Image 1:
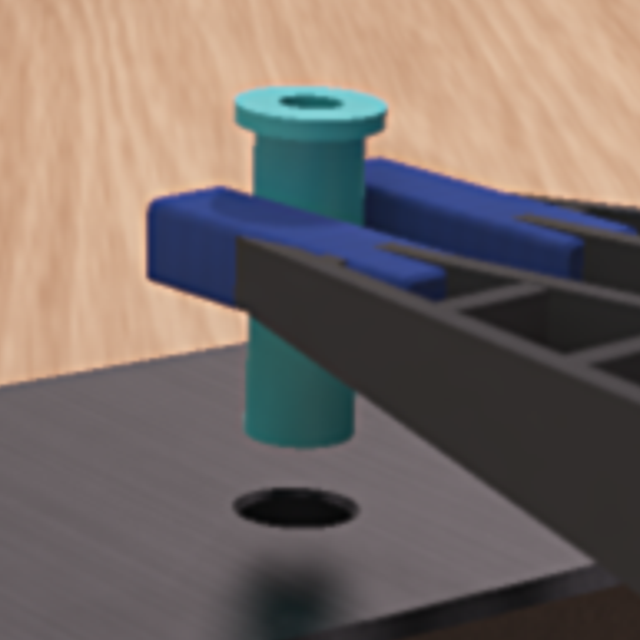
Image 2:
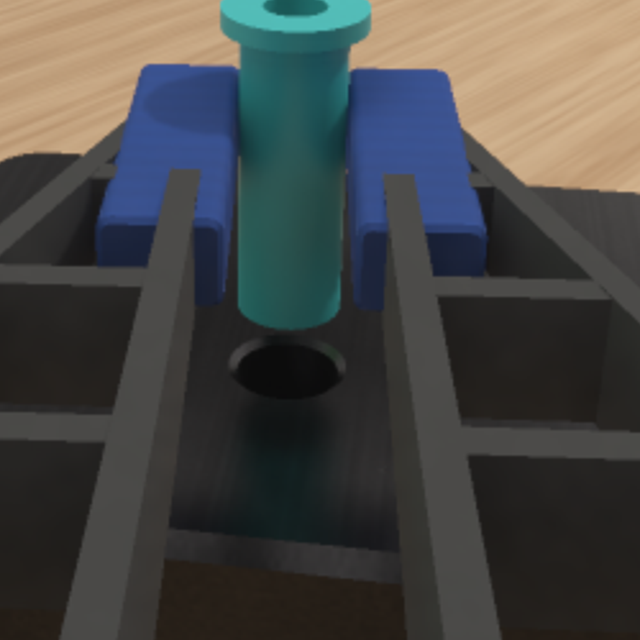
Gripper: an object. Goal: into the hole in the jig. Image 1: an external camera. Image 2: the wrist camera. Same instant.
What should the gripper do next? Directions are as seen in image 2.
It's lined up and straight, so push it straight in.
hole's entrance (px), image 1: (296, 508)
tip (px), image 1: (299, 431)
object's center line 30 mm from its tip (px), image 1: (310, 124)
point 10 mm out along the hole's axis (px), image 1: (300, 408)
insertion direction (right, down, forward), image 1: [-0.06, 0.95, 0.31]
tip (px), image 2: (288, 302)
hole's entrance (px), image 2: (287, 365)
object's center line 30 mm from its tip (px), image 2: (295, 26)
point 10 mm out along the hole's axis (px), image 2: (289, 283)
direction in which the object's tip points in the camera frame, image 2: [0.00, 0.91, 0.42]
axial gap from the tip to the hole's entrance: 0.0077 m
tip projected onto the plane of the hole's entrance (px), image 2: (287, 365)
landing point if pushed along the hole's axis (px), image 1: (296, 508)
